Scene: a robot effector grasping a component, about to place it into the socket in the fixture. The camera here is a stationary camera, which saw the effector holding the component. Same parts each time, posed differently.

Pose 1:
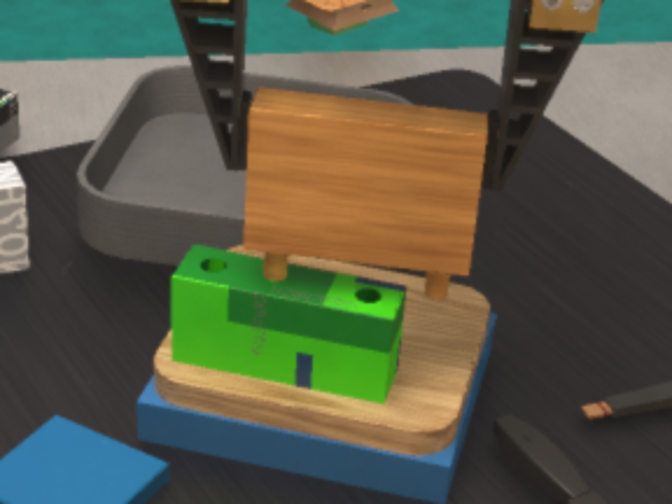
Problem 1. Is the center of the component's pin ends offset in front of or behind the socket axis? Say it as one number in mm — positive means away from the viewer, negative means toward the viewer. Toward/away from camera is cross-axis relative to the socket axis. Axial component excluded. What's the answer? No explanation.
-3

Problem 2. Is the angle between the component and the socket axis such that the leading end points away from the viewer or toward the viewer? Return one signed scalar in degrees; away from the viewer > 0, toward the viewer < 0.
0

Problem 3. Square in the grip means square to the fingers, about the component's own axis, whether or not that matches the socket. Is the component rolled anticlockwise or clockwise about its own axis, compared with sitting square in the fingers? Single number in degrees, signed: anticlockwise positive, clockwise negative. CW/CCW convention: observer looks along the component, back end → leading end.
-5

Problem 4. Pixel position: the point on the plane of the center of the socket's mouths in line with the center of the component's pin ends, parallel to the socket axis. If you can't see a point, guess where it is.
x=354, y=290

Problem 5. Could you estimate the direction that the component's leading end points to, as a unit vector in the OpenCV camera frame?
[-0.09, 0.85, 0.51]

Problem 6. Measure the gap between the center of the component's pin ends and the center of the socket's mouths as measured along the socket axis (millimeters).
2

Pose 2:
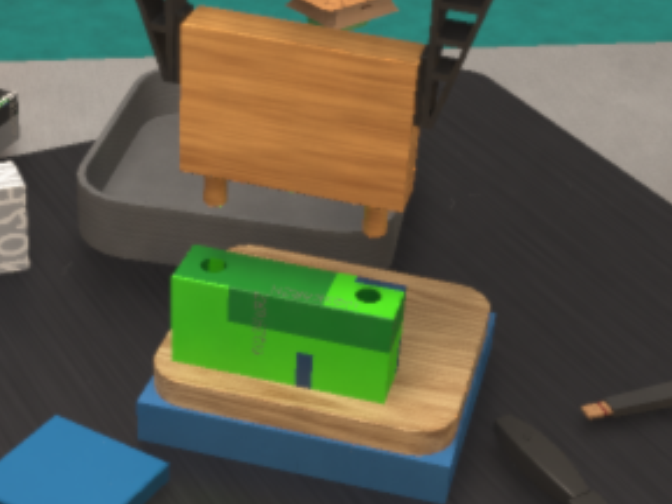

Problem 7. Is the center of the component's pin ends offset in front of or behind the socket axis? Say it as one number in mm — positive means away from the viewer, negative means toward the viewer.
0

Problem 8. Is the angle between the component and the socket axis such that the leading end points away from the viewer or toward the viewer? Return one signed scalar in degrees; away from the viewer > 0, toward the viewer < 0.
0

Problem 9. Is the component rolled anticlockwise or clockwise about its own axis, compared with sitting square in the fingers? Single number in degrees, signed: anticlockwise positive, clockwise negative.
0

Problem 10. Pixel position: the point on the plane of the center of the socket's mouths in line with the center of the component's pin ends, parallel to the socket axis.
x=290, y=280

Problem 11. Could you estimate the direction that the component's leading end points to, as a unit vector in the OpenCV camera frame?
[-0.09, 0.85, 0.51]

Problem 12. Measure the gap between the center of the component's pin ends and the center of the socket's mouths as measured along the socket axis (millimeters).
22
